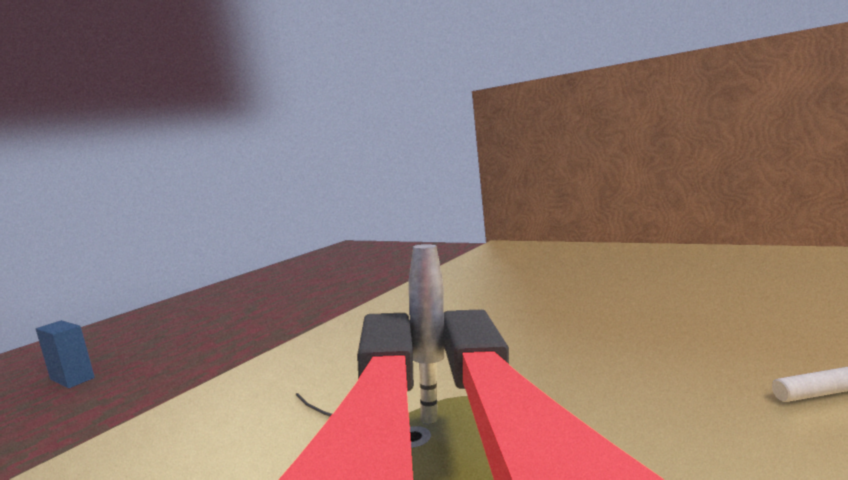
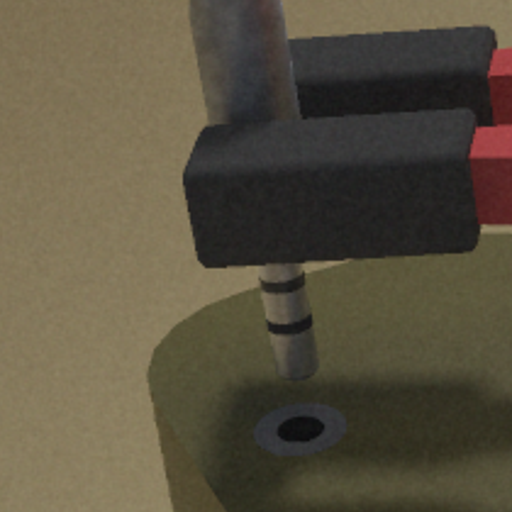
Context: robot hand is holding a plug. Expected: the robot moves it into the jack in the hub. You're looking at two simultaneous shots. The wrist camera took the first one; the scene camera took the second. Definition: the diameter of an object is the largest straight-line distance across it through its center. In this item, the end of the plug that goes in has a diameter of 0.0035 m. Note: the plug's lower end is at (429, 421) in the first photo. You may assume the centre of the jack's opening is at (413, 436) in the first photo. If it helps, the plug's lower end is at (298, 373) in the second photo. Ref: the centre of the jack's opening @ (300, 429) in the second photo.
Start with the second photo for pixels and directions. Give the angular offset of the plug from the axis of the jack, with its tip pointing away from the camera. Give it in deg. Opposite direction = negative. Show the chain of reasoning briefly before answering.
Tip at (298, 373)
20 mm back along its center line: (257, 133)
If it were straight, that would be at (263, 144)
The difference has a component of 13.1 px further from the camera
At about 6.48 px/mm, that's 13.1 / 6.48 = 2.0 mm
Its back end leans asin(2.0 / 20) = 6° that way, so its tip points nearer to the camera
So: -6
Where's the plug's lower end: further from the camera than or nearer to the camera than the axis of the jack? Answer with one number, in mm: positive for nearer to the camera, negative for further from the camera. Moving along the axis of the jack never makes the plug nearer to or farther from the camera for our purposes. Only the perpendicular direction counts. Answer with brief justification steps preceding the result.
The second photo: tip at (298, 373), jack at (300, 429)
The first photo: tip at (429, 421), jack at (413, 436)
Let g be the gap along the axis, d the offset away from the second photo's camera, and s the offset to the right in the second photo
s ≈ 0.5 mm
In the second photo it looks 4.3 mm out along the axis: 0.84 g + 0.55 d = 4.3
In the first photo it looks 3.6 mm across the axis (right is positive): 0.98 d + 0.18 s = 3.6
Solving: g = 2.8 mm, d = 3.6 mm
So: -3.6
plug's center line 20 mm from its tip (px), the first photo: (426, 328)
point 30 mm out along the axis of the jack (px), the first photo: (394, 298)
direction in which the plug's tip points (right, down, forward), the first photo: [0.03, 0.99, 0.16]
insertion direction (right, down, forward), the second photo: [0.05, 0.74, 0.67]
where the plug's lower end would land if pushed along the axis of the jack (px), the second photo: (303, 403)
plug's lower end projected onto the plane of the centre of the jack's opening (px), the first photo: (430, 433)
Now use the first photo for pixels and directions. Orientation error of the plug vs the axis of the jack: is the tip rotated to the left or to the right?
left
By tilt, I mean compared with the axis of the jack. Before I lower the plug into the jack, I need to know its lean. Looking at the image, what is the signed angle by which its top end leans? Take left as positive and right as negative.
-5°
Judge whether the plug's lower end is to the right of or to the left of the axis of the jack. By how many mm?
3.6 mm right
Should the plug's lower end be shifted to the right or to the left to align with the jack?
left
